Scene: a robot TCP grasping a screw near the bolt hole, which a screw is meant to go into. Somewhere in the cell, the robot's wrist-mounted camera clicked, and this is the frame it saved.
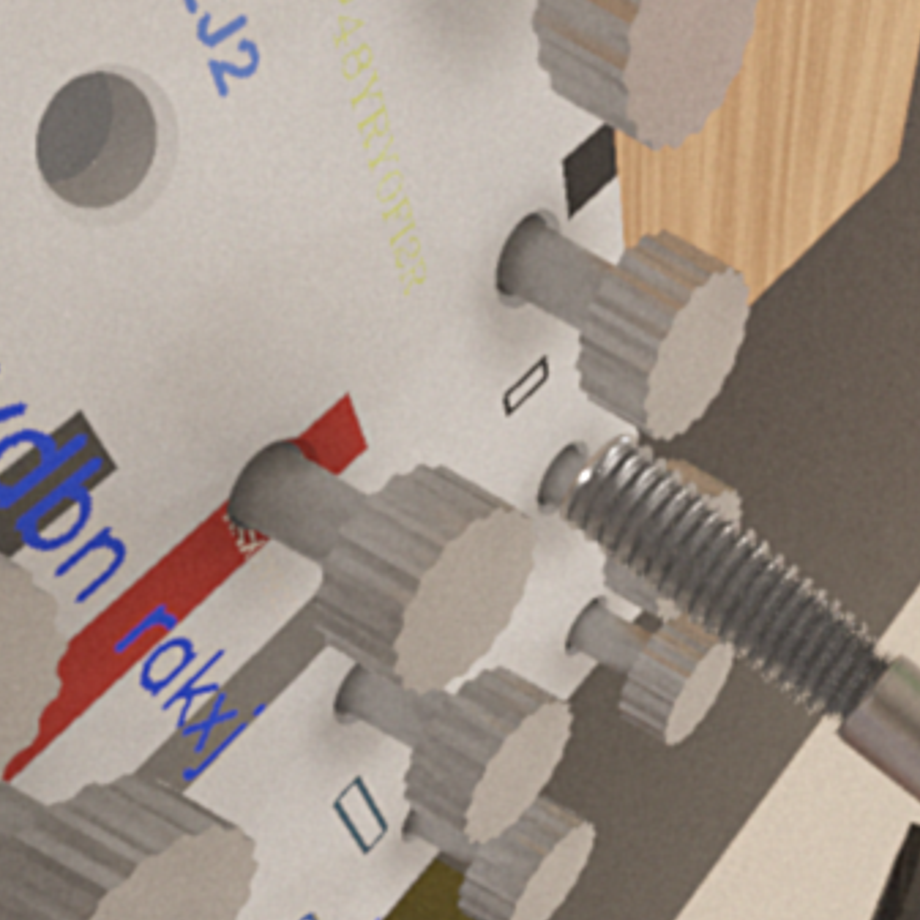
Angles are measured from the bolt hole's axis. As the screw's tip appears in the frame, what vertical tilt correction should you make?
Tip tilted down
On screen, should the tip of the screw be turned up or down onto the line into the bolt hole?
down
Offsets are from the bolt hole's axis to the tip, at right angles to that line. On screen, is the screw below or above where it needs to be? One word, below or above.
below
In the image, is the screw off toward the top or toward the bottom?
Bottom
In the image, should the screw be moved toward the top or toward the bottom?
Top
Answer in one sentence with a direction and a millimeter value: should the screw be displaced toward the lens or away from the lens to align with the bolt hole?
It should be displaced 7 mm toward the lens.
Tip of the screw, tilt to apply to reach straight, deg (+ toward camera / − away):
-7°
